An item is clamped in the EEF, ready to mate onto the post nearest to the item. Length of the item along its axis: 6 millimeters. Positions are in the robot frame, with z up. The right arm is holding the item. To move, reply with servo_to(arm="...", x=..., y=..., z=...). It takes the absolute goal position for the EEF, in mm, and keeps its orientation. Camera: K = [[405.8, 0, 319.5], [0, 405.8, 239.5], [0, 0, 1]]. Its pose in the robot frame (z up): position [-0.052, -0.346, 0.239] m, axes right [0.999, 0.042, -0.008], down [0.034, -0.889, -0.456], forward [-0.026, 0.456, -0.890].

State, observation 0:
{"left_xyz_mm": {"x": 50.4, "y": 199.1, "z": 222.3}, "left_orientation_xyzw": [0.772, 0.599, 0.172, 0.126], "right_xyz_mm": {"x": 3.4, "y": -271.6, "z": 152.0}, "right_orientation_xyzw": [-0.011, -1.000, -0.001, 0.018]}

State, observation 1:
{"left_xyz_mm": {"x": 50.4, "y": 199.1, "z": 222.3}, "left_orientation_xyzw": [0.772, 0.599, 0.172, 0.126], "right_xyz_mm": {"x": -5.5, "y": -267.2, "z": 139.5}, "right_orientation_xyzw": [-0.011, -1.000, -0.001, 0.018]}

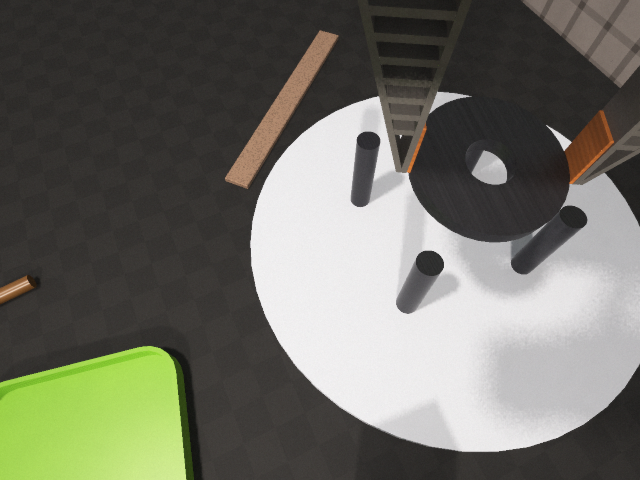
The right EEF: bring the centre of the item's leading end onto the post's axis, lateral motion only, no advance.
servo_to(arm="right", x=-5.5, y=-267.2, z=139.5)

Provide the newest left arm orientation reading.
[0.772, 0.599, 0.172, 0.126]

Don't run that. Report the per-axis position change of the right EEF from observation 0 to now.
{"x": -8.9, "y": 4.4, "z": -12.5}

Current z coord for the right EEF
139.5

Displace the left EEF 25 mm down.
servo_to(arm="left", x=50.4, y=199.1, z=197.3)
